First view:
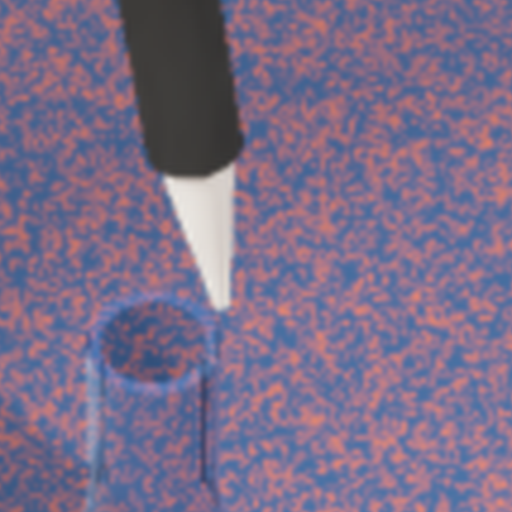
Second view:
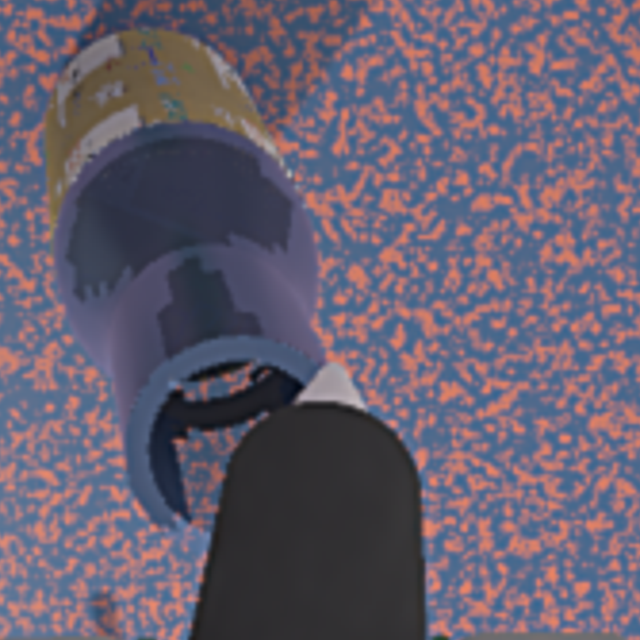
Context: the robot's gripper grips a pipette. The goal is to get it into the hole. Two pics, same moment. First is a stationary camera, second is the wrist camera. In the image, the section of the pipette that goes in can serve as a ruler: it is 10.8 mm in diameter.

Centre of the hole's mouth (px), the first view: (154, 342)
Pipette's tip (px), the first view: (221, 304)
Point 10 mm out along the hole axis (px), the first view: (153, 296)
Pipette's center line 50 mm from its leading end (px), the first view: (175, 36)
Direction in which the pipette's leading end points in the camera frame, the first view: [0.13, 0.73, 0.68]
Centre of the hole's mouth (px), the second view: (240, 450)
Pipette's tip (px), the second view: (333, 375)
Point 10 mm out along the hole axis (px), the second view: (252, 492)
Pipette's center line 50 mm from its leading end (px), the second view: (312, 606)
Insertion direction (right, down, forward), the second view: [-0.16, -0.47, 0.87]
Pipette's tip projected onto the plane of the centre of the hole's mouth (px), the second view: (327, 361)
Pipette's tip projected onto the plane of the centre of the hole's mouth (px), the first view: (221, 322)
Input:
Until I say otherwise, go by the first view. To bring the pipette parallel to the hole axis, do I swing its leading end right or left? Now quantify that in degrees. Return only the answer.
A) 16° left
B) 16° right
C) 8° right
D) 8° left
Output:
D
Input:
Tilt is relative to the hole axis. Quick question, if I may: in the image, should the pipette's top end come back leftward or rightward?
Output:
It should come back 8° rightward.
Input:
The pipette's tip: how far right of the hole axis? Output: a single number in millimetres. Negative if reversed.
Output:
9.6
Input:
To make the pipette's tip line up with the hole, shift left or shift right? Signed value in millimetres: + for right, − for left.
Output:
-9.6
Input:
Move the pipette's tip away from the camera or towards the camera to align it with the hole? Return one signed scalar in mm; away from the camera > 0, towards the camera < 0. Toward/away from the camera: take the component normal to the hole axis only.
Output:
-3.7
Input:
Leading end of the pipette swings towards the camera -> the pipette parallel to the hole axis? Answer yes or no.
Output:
No
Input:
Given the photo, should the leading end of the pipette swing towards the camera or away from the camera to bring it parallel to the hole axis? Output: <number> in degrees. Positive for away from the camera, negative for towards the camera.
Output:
5
